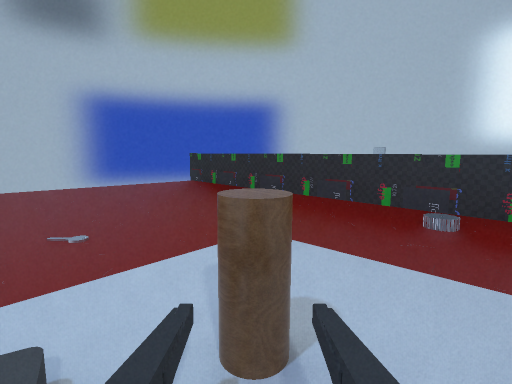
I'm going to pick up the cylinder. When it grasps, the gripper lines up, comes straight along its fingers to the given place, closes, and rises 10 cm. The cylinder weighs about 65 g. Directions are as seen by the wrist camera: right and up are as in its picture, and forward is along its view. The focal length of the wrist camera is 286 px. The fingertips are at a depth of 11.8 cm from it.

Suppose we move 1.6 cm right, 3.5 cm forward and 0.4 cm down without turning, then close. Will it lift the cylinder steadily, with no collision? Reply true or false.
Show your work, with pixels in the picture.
Open fingertips: [238, 292] and [329, 292]
Their height above the table: 3.7 cm
Way in: a finger hits the cylinder at [235, 299].
Answer: false
